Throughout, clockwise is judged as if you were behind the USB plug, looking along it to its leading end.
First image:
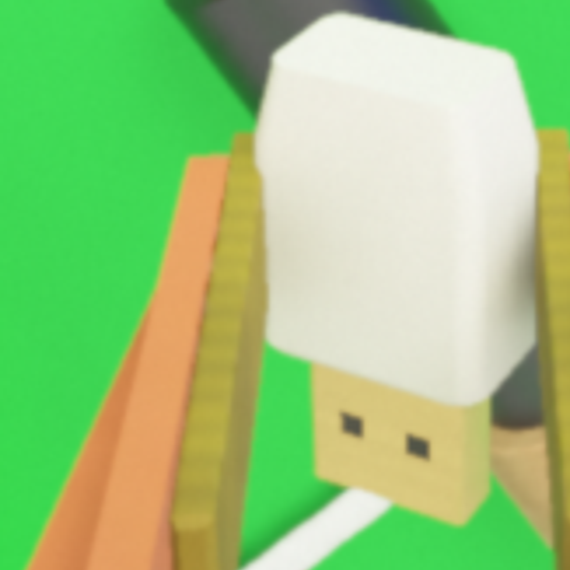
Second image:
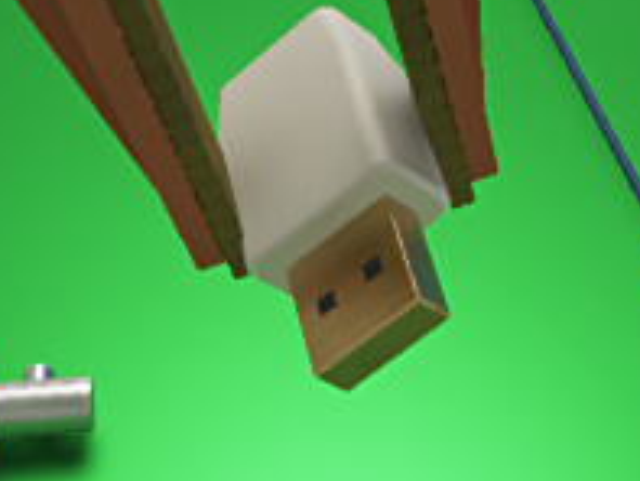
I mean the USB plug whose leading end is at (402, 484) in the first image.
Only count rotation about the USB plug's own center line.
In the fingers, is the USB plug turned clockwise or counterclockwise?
clockwise
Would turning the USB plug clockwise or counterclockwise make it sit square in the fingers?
counterclockwise
